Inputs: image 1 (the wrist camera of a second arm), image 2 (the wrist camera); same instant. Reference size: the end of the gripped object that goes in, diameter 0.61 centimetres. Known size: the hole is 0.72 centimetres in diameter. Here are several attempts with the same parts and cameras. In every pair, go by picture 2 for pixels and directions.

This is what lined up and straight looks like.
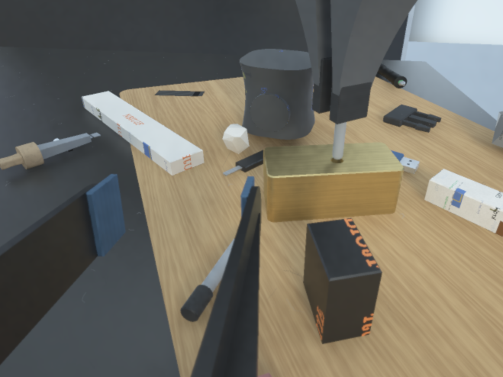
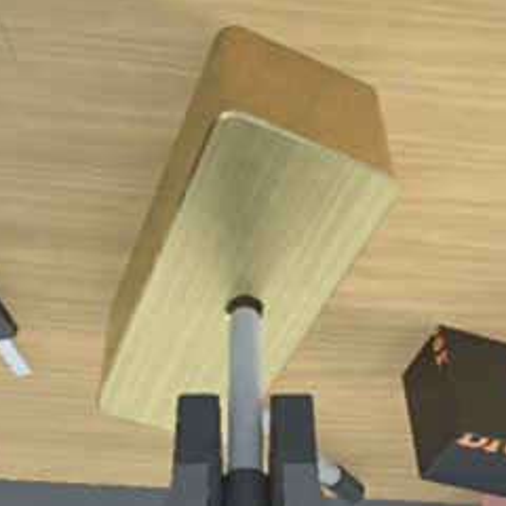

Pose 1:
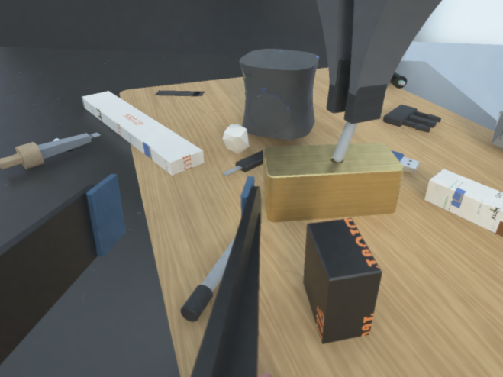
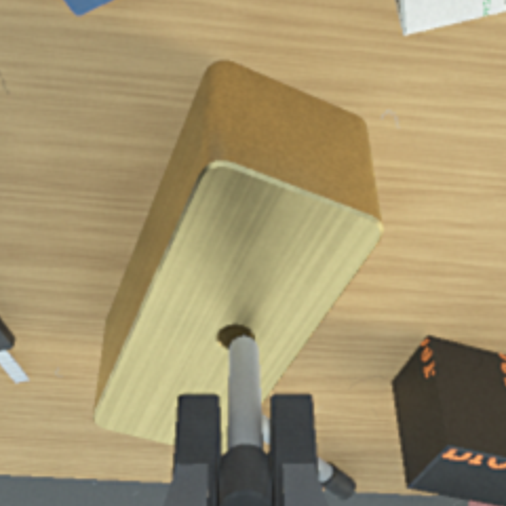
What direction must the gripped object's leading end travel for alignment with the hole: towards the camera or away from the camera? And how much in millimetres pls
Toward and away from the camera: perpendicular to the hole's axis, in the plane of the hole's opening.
1.7 mm towards
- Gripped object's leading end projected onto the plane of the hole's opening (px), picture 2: (243, 343)

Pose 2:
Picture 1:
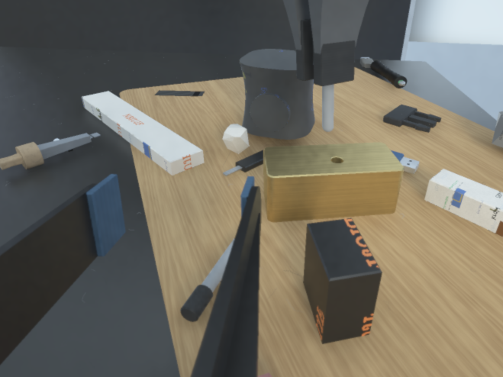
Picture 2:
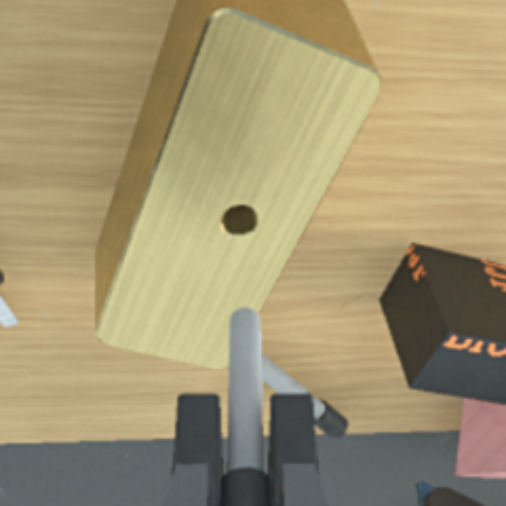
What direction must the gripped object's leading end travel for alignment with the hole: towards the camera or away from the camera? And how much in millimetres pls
7.1 mm towards
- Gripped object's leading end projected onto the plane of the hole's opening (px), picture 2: (234, 252)

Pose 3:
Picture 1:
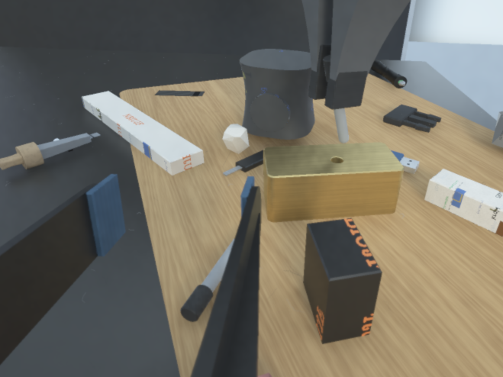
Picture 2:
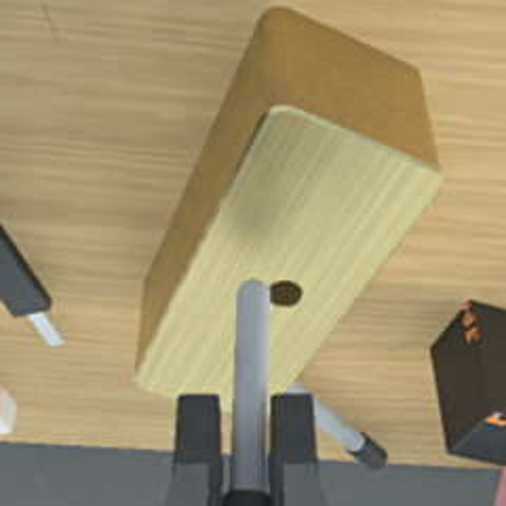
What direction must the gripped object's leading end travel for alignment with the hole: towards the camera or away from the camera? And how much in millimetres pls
9.8 mm away
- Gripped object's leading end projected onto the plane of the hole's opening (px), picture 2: (253, 257)
